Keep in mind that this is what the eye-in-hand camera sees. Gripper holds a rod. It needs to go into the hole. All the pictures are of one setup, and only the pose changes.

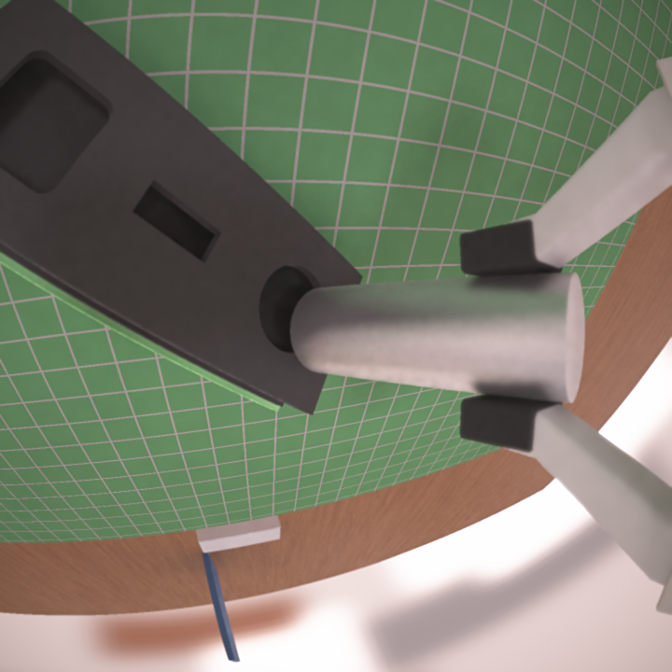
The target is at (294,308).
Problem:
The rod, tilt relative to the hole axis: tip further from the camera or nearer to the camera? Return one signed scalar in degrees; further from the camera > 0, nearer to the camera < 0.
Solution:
3
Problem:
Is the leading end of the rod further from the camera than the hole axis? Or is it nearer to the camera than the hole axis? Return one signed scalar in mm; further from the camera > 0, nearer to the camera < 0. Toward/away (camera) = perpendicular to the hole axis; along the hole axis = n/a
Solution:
6
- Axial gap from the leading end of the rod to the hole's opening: 7 mm

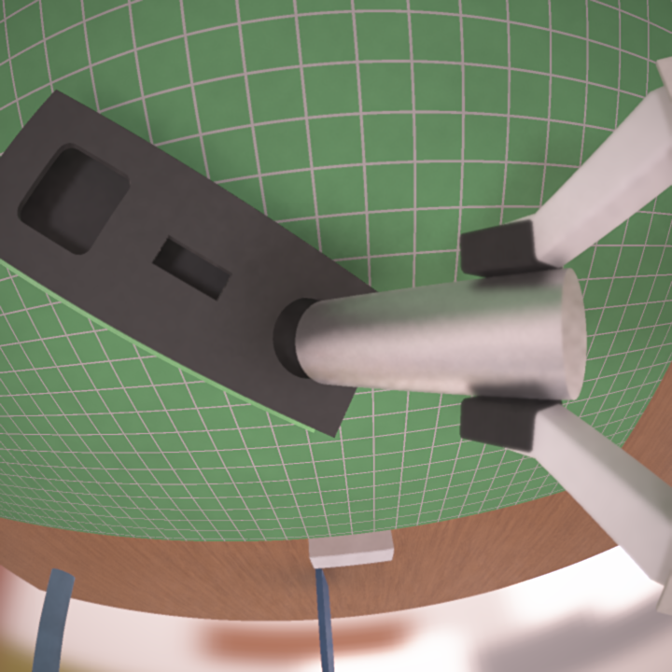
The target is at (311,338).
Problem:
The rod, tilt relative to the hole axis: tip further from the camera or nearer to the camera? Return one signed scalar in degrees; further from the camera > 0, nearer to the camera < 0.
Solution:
-15
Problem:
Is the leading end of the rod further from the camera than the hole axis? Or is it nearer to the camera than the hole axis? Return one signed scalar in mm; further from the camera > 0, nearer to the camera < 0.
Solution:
2
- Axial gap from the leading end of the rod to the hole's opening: 10 mm

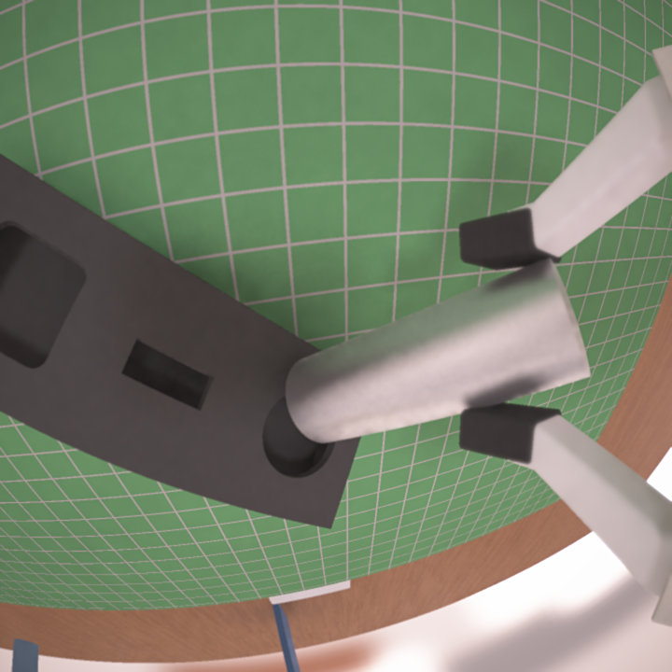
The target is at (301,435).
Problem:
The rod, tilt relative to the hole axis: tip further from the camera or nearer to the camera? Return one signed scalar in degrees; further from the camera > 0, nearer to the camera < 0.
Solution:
-8
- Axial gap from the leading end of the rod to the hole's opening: 7 mm

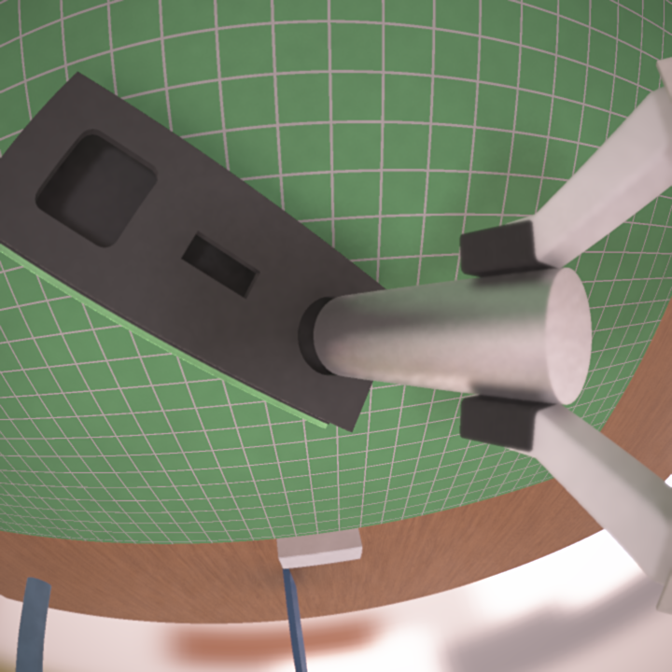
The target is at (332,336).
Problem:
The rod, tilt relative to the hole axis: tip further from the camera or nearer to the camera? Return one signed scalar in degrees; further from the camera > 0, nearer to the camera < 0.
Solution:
0
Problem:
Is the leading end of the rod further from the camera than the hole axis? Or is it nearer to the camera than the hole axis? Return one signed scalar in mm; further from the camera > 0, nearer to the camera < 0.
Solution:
0
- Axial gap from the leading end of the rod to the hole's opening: 9 mm

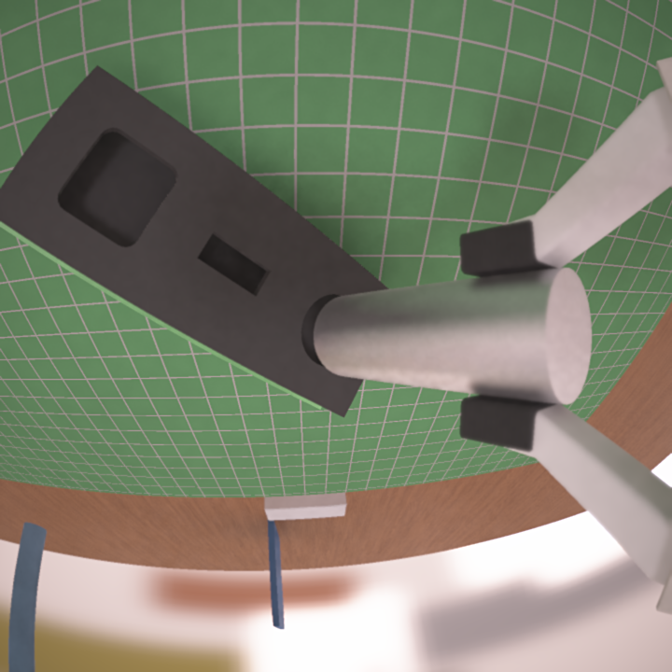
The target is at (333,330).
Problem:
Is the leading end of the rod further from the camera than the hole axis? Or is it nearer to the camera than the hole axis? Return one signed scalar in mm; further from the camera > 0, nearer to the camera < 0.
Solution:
-6
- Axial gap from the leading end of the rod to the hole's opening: 18 mm

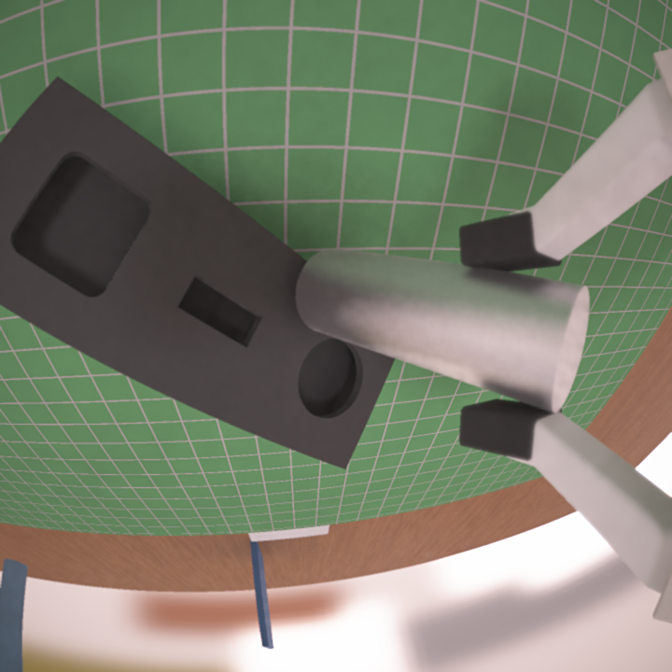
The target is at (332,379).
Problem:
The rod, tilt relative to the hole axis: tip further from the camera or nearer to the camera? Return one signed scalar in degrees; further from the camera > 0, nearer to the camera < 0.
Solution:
-7
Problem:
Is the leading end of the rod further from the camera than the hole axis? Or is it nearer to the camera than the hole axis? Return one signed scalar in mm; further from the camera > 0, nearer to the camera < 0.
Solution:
-11
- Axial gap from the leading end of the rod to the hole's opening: 5 mm

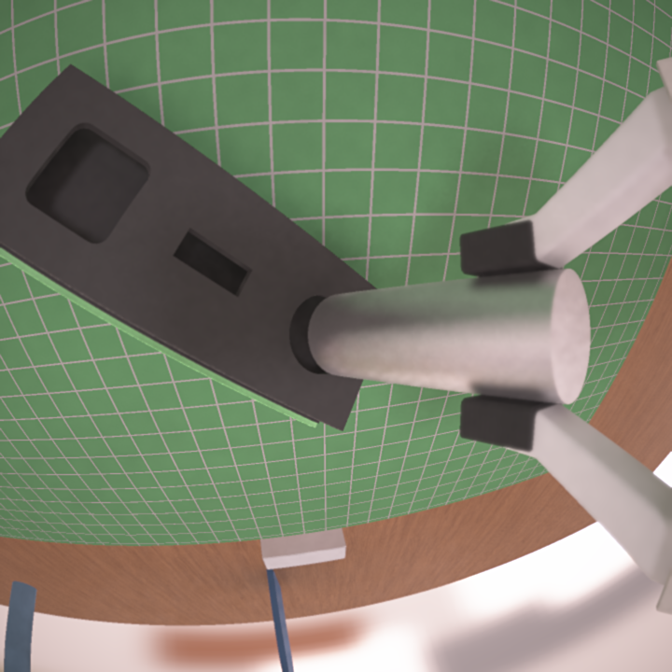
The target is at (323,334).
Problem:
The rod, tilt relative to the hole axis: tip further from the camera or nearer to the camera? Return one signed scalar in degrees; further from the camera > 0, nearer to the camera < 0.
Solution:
0
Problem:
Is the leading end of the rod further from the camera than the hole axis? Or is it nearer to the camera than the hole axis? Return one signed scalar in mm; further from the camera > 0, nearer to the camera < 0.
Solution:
0
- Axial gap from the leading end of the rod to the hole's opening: 11 mm

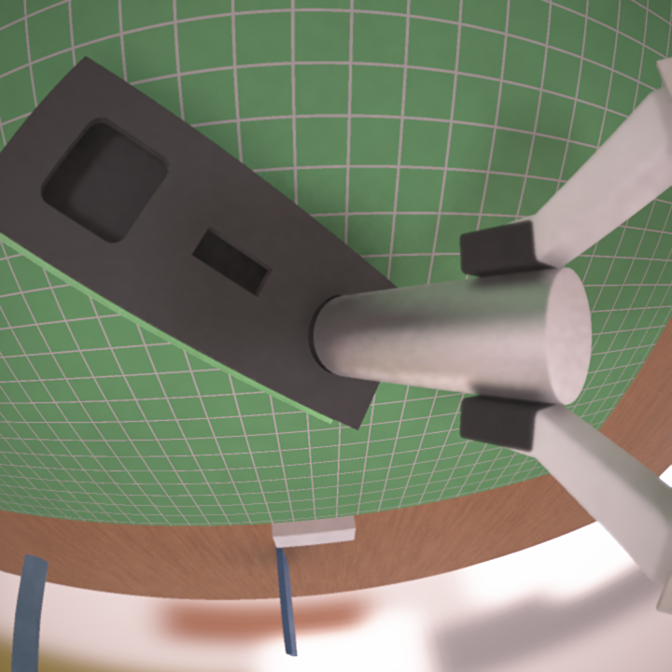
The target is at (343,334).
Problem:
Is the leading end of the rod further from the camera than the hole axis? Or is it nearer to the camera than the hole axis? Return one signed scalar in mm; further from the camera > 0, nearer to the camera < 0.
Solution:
-2
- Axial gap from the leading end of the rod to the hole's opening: 6 mm
